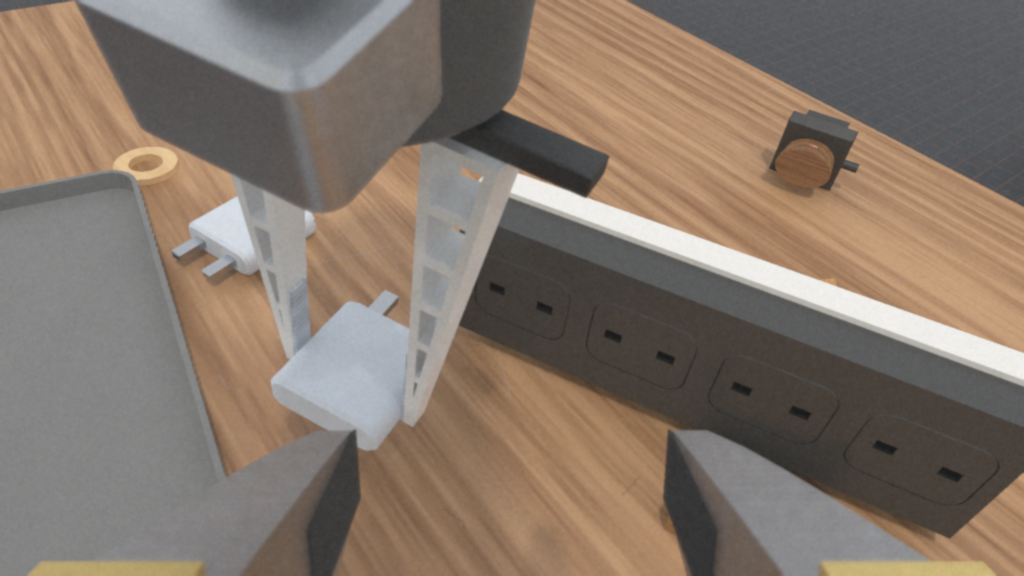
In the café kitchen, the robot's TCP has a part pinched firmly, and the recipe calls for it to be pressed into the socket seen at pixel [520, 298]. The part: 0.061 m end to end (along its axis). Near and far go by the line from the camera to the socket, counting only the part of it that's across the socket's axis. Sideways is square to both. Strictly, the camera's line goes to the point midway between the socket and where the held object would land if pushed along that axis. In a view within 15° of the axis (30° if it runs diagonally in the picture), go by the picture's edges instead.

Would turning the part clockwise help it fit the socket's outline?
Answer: No.
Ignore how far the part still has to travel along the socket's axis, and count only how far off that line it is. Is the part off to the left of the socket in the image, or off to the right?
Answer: It's off to the left.
